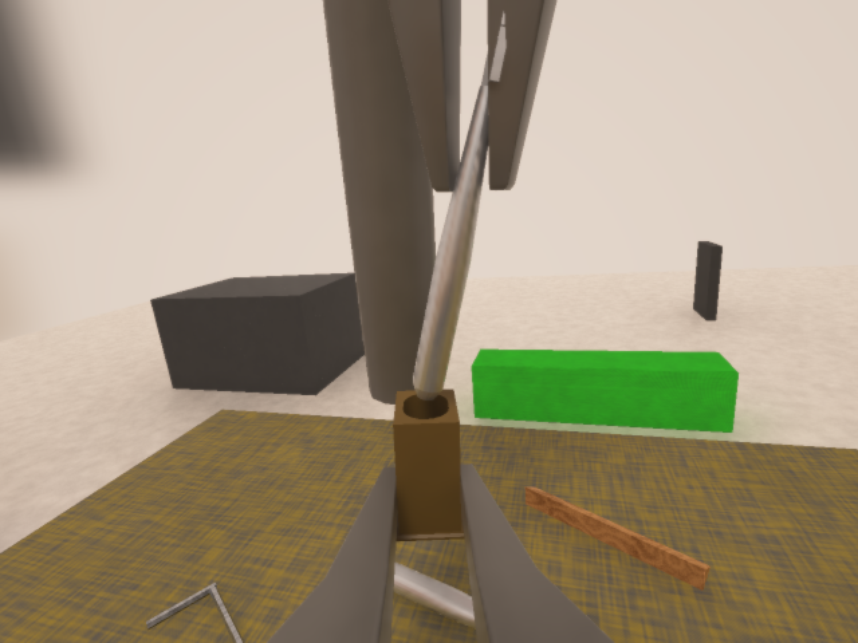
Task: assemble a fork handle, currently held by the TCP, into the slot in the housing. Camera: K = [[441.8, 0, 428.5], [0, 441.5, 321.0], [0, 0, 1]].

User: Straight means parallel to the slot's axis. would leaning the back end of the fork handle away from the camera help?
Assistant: yes

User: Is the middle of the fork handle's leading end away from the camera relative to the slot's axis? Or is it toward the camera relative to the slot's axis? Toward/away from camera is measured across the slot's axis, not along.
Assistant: Toward

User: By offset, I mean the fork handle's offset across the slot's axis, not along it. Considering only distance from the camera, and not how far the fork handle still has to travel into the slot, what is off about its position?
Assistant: It is too close to the camera

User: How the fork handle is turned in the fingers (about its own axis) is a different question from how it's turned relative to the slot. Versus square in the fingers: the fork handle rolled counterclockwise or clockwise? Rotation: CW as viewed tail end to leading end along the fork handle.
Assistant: Counterclockwise

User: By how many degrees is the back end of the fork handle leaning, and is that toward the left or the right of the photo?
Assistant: 12°, toward the right.

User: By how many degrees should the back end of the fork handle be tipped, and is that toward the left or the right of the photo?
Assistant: 12°, toward the left.

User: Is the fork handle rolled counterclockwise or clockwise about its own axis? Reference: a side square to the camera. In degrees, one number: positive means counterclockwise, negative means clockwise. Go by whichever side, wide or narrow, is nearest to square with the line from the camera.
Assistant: 6
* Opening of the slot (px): [425, 405]
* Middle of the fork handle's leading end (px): [425, 394]
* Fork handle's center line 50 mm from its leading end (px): [460, 221]
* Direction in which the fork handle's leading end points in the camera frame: [-0.18, 0.93, 0.31]
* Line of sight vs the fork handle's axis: 63°
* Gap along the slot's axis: 5.2 mm
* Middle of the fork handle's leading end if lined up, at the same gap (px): [425, 389]
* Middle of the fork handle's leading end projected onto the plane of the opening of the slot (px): [426, 410]
